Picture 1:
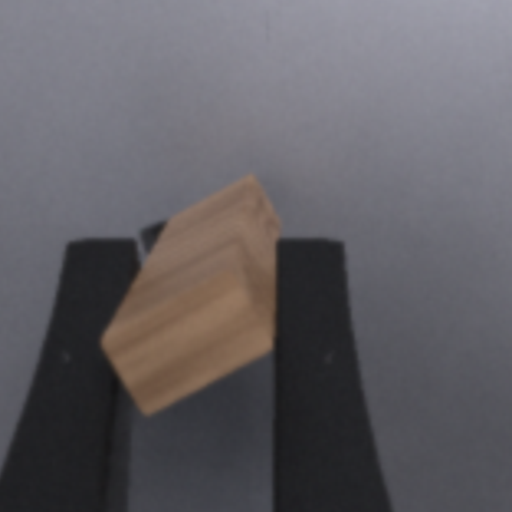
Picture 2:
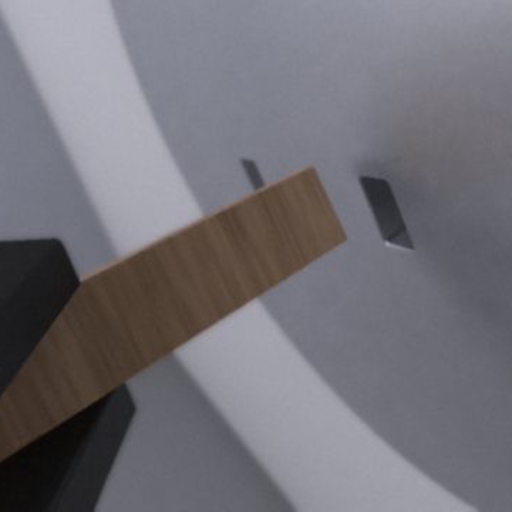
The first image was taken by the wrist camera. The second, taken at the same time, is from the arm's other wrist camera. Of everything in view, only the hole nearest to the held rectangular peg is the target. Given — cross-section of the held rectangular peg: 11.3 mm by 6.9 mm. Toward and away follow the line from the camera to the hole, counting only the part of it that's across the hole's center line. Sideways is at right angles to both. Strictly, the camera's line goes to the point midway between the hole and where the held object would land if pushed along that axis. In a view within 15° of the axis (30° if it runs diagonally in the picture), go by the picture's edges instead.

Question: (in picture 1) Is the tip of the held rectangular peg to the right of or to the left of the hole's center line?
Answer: Right
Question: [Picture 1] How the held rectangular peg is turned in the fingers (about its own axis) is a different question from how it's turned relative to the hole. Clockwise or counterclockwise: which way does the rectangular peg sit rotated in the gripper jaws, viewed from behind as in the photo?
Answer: Counterclockwise
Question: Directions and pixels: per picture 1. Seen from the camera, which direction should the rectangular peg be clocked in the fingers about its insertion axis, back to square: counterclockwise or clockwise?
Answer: clockwise
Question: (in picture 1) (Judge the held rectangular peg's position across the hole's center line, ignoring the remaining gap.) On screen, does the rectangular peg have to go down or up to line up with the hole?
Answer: Down
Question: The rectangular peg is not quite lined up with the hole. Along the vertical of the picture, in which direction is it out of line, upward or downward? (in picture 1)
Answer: Upward
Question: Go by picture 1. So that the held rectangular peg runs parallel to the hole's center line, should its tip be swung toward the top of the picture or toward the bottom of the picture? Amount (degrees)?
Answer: Up, 1 degree
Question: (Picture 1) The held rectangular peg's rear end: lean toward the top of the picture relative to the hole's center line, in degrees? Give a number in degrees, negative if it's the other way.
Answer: 1
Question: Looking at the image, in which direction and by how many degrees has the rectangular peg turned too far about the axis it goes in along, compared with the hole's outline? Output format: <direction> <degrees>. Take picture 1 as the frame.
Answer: counterclockwise 12
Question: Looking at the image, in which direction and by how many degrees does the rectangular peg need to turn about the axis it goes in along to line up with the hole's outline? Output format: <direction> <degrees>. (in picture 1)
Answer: clockwise 12
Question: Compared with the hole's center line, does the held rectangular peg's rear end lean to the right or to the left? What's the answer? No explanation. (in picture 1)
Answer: Right
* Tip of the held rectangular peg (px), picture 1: [224, 222]
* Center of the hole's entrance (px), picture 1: [193, 245]
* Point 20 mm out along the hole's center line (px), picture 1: [168, 285]
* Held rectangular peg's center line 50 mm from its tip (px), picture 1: [189, 337]
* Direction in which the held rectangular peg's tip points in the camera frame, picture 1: [0.00, -0.25, 0.97]
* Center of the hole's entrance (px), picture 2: [385, 213]
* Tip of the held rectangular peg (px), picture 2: [320, 204]
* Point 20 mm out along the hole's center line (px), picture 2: [264, 302]
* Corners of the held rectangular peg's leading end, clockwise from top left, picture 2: [293, 171], [313, 165], [348, 240], [326, 241]
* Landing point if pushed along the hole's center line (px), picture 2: [361, 178]
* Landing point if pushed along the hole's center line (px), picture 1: [231, 210]
